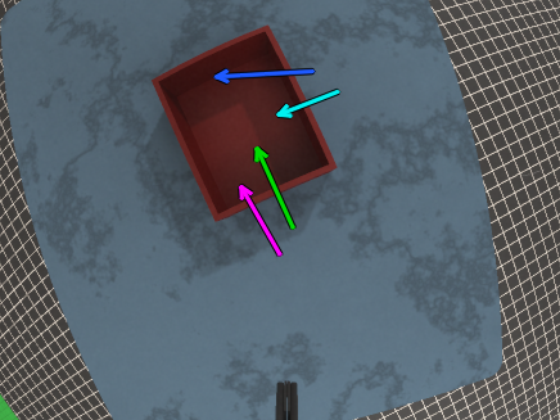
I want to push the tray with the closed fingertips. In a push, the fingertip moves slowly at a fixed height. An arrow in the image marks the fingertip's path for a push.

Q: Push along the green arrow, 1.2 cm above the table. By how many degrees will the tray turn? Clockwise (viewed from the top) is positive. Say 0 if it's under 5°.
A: 0
